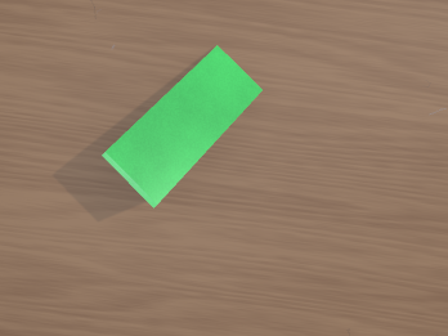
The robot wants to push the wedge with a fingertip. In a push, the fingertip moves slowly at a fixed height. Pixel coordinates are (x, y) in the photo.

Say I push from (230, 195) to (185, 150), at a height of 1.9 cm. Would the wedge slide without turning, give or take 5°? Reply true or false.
true
